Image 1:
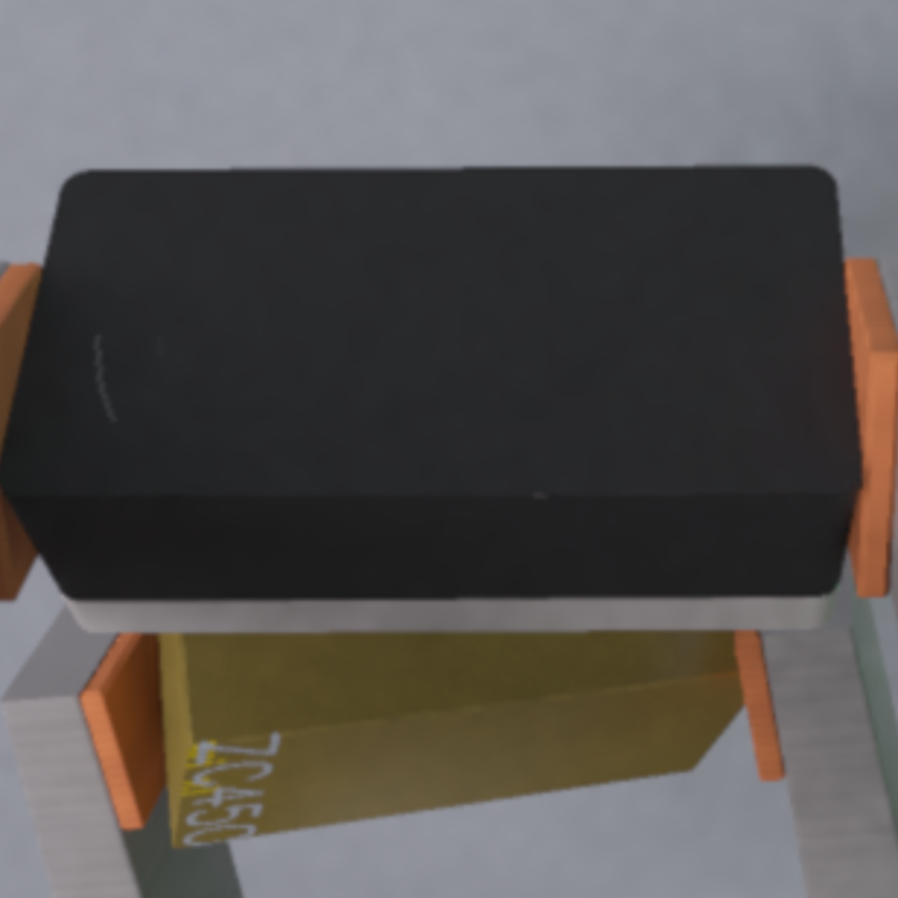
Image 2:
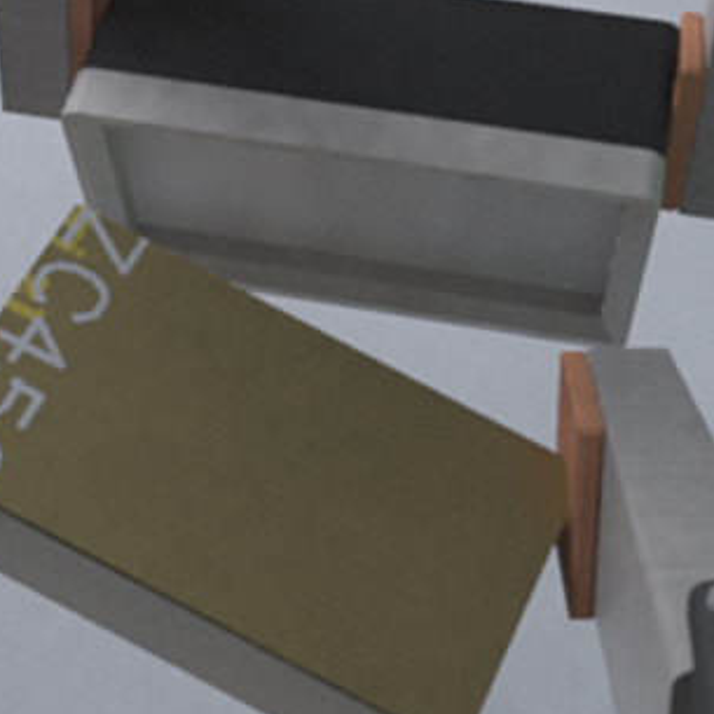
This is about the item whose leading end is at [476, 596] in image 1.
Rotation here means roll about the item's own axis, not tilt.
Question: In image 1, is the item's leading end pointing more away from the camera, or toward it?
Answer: Toward

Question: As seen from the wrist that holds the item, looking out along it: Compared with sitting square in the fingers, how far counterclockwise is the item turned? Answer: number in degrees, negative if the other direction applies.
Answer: -12

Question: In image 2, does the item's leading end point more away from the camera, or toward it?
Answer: Away

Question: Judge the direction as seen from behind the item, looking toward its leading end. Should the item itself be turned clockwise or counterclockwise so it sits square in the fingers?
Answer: Counterclockwise

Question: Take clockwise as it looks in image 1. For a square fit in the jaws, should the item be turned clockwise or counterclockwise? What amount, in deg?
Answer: Clockwise, 12°

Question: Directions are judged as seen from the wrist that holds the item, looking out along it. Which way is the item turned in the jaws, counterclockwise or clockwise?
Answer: Clockwise
